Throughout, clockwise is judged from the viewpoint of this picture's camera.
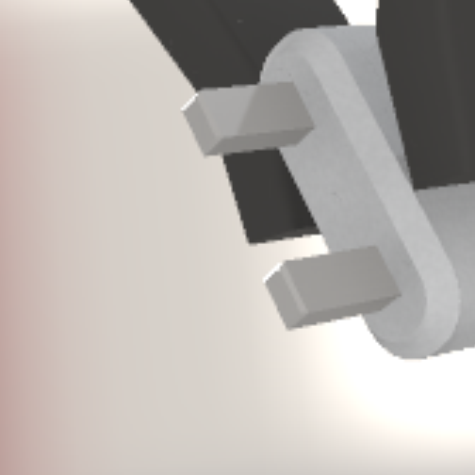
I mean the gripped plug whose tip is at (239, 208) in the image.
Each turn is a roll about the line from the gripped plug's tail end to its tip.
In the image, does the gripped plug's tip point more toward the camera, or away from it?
Toward
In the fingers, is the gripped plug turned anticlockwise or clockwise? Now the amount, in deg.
18° anticlockwise
